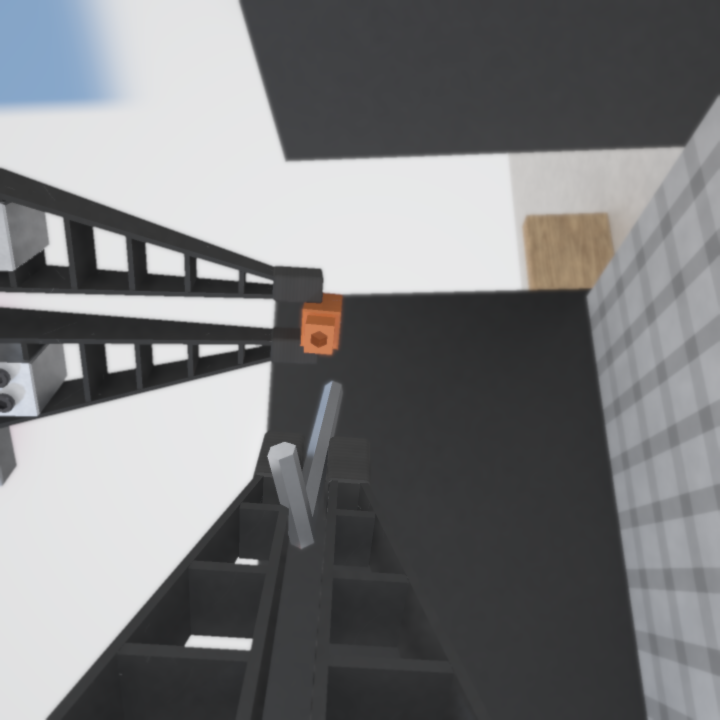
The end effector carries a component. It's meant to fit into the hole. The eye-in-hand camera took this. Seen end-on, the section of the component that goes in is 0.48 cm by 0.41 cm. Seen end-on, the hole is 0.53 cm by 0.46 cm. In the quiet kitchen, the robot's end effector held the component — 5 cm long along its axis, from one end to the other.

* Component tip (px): [334, 388]
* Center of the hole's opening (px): [318, 339]
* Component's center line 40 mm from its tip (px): [307, 499]
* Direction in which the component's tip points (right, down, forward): [0.06, -0.46, 0.88]
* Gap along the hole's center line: 23.6 mm
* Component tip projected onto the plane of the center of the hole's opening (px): [337, 348]
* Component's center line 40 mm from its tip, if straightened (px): [324, 493]
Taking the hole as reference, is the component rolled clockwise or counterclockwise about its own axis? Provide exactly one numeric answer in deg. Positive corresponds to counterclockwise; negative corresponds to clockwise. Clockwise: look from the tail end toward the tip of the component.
13
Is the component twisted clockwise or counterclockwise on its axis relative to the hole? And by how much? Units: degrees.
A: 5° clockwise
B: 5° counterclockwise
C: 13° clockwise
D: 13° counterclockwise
D
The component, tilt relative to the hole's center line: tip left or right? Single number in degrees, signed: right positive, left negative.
4
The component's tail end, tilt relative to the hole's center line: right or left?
Left
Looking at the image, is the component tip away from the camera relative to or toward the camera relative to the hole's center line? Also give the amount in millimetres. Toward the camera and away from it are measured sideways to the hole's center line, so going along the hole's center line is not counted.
Away, 2.0 mm
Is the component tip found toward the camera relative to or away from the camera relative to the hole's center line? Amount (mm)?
Away, 2.0 mm
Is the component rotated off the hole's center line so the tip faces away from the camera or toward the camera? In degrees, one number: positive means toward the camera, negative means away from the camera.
3
